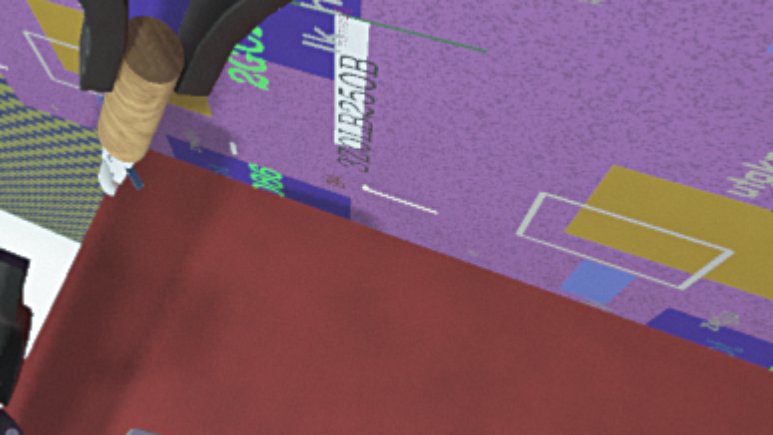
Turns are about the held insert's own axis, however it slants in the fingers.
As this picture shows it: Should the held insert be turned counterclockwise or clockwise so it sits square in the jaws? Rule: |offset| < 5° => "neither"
Clockwise
